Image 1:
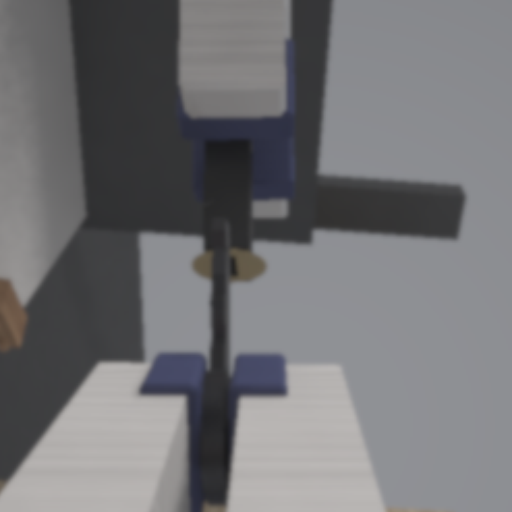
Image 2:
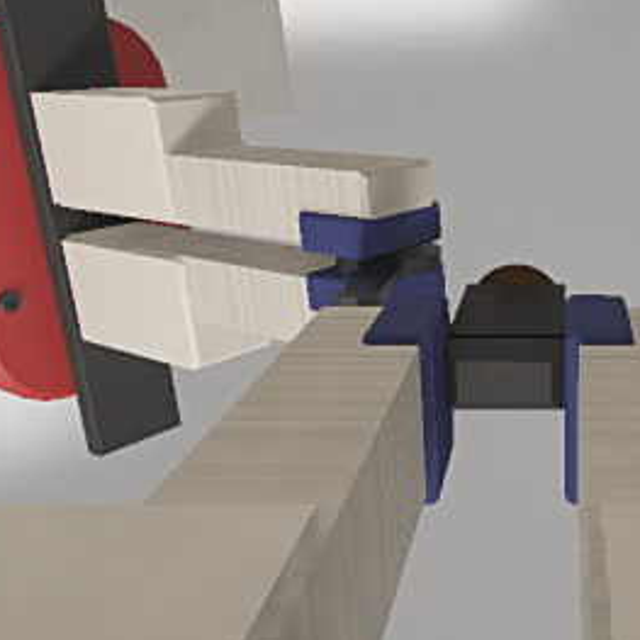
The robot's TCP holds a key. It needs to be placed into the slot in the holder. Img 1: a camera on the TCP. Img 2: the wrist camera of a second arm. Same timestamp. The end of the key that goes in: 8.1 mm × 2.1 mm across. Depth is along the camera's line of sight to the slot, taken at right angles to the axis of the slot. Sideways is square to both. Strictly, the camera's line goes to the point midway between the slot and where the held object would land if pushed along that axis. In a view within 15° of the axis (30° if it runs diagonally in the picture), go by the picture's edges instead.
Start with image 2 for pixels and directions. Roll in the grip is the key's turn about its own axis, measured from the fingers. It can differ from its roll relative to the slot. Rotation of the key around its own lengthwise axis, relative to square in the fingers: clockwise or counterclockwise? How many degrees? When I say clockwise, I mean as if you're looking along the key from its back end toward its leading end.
counterclockwise, 3 degrees
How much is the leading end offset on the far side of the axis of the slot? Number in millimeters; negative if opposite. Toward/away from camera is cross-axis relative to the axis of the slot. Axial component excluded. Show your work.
Image 2: leading end at [348, 304], slot at [516, 310]
Image 1: leading end at [220, 221], slot at [229, 266]
Let g be the gap along the axis, d the offset away from image 2's camera, and s the offset to the right in image 2
s ≈ -22.5 mm
In image 2 it looks -3.7 mm out along the axis: 0.27 g - 0.92 d - 0.29 s = -3.7
In image 1 it looks -6.7 mm out along the axis: 0.9 g - 0.23 d + 0.37 s = -6.7
Solving: g = 5.0 mm, d = 12.6 mm
Answer: 12.6
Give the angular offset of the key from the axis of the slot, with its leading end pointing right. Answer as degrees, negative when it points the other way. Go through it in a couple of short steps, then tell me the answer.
Leading end at [348, 304]
30 mm back along its center line: [385, 261]
If it were straight, that would be at [384, 261]
The difference has a component of 0.9 px right
At about 5.63 px/mm, that's 0.9 / 5.63 = 0.2 mm
Its back end leans asin(0.2 / 30) = 0° that way
Answer: 0
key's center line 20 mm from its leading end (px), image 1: [220, 345]
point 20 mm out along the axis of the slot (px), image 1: [228, 368]
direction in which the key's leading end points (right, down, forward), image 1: [-0.02, -0.97, 0.25]
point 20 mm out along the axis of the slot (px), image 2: [522, 278]
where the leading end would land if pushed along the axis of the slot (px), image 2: [341, 314]
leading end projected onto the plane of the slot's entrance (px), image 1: [220, 192]
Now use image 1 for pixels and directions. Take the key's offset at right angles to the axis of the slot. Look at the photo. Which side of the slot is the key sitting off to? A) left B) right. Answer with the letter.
A
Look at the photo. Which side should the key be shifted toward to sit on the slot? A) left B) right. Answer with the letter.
B
